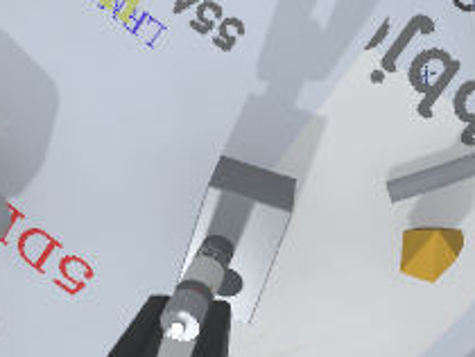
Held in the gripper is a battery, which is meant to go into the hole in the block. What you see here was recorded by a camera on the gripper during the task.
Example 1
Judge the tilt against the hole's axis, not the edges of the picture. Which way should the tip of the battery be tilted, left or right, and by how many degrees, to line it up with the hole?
Left, 4 degrees
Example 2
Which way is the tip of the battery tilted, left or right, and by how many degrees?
Right, 4 degrees
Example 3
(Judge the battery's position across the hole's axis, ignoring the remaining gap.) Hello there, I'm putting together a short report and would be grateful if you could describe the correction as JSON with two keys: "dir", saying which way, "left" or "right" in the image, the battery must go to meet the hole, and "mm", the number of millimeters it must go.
{"dir": "right", "mm": 4.9}
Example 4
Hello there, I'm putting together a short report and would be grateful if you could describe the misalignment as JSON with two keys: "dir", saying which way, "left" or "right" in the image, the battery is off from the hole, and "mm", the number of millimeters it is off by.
{"dir": "left", "mm": 4.9}
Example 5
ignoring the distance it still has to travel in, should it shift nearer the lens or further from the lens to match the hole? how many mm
further from the lens, 12.7 mm
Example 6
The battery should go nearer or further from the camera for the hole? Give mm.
Further, 12.7 mm.
